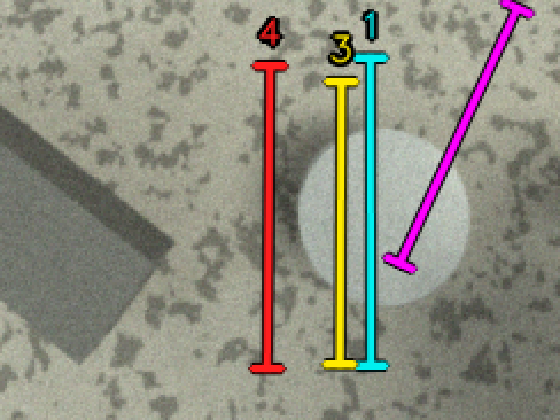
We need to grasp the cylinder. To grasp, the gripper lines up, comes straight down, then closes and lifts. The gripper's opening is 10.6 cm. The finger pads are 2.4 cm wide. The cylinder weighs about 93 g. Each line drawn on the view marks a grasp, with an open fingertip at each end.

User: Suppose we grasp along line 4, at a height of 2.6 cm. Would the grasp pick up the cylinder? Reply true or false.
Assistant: false
